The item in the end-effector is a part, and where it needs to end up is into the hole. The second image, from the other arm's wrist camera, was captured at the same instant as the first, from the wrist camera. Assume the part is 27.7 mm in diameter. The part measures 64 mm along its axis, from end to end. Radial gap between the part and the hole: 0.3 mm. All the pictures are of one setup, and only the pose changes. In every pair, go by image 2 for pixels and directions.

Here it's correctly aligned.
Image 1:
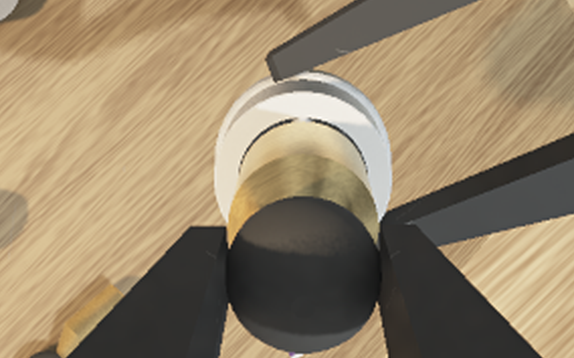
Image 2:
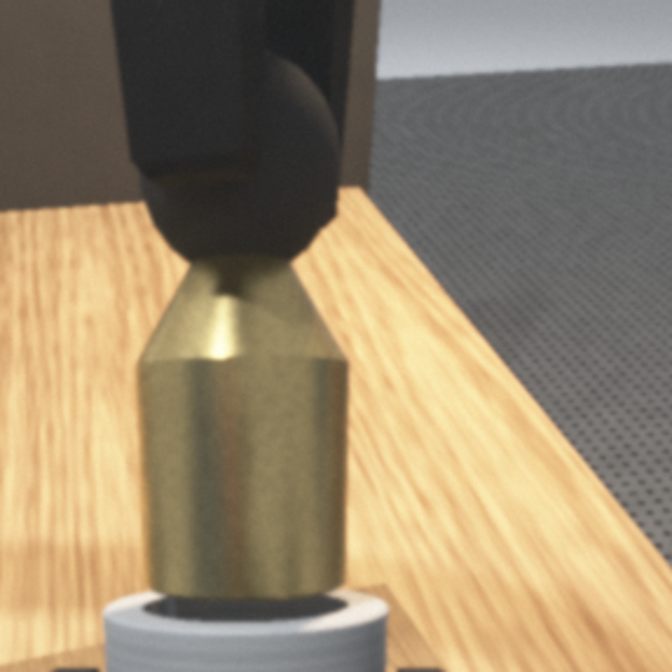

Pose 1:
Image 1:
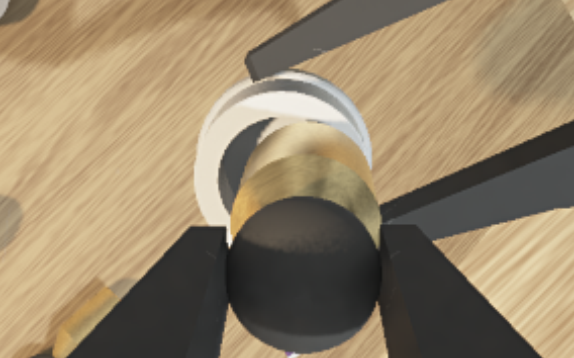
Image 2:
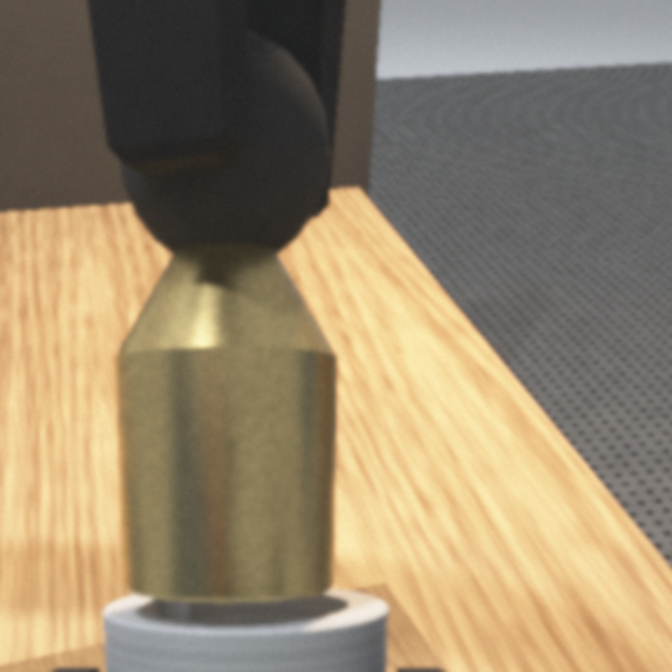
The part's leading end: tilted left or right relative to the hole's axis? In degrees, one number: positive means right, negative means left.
-1

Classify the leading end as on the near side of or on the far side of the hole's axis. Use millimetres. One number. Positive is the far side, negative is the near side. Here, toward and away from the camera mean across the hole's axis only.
-5.0

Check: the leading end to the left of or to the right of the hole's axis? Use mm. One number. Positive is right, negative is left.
-2.2
